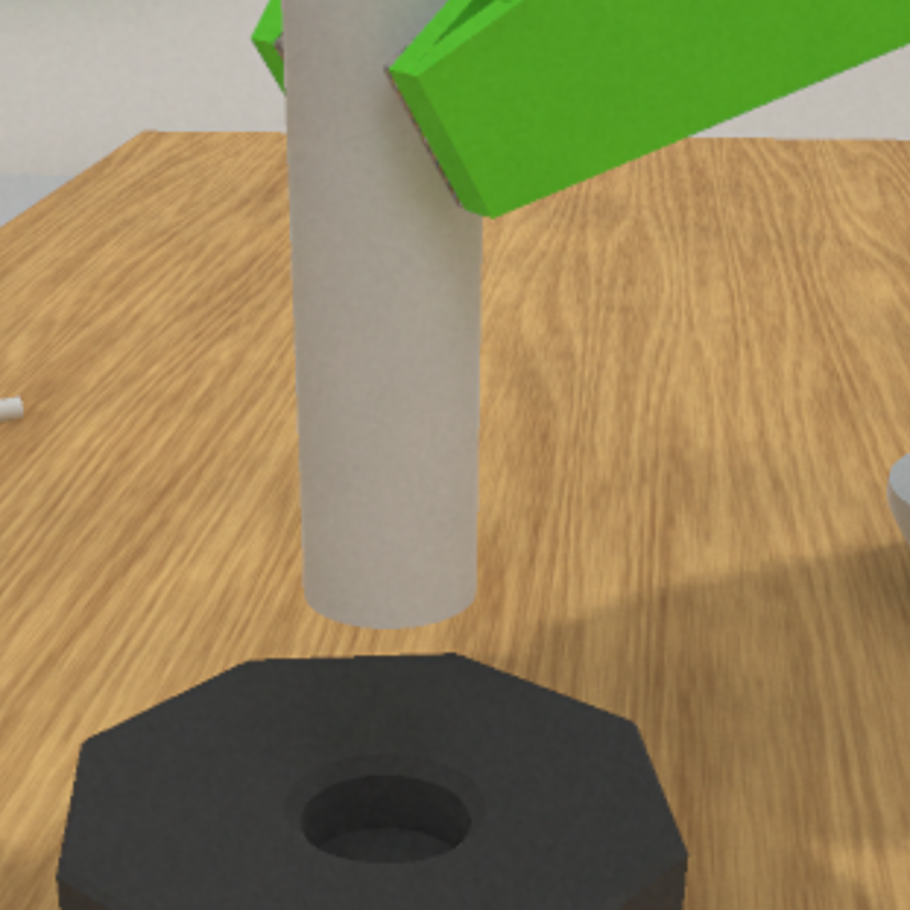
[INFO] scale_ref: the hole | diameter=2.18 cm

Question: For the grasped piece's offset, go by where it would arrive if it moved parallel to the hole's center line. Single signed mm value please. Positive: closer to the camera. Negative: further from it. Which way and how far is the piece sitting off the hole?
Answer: 1.1

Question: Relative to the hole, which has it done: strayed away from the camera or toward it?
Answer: toward

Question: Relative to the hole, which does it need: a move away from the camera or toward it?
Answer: away

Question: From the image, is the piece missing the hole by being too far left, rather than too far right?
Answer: No

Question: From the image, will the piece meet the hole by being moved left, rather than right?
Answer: Yes
